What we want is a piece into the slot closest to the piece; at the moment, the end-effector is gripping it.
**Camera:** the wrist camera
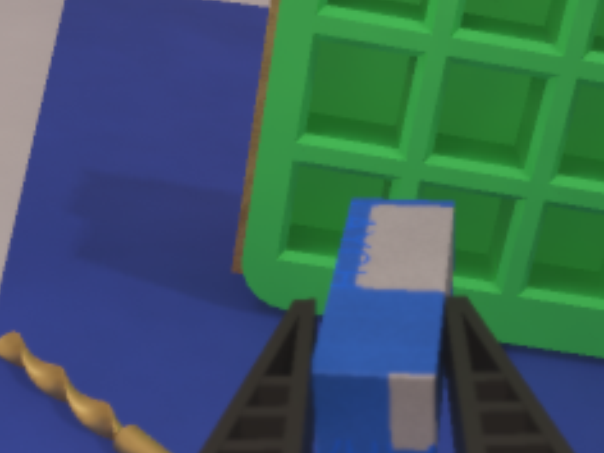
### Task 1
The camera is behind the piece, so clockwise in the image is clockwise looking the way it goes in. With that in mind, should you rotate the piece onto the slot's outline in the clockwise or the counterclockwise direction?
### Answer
Rotate it in the clockwise direction.

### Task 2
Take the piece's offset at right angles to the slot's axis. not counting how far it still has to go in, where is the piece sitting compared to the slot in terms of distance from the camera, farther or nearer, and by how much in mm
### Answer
farther, 2 mm

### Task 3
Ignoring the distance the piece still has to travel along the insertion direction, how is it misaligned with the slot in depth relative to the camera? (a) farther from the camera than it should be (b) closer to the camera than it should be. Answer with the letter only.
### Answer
a

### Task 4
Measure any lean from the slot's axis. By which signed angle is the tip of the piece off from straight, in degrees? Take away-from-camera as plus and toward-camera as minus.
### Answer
-8°

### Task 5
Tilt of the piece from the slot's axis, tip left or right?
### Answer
right

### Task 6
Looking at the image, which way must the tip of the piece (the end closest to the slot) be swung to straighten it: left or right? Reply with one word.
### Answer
left

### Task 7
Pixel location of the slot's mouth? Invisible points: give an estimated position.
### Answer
(360, 98)

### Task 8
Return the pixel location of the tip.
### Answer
(403, 241)

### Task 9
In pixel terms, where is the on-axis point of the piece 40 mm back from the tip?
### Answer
(375, 411)

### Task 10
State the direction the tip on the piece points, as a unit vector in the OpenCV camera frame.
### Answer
[0.13, -0.58, 0.80]

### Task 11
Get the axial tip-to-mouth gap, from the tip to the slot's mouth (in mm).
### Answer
68 mm

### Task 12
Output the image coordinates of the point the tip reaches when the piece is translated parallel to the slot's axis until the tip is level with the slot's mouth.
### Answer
(387, 107)
